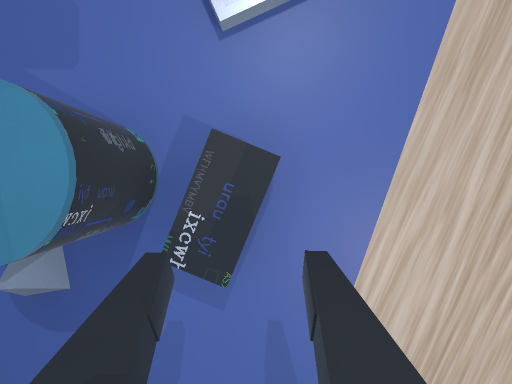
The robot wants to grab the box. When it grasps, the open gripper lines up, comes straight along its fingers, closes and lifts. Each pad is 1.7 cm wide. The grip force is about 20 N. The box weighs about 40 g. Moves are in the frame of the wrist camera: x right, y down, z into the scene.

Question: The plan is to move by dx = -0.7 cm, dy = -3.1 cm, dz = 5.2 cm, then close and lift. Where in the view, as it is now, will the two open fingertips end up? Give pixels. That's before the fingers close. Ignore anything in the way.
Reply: (183, 188) and (278, 187)

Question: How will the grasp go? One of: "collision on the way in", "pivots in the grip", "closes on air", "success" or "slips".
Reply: collision on the way in
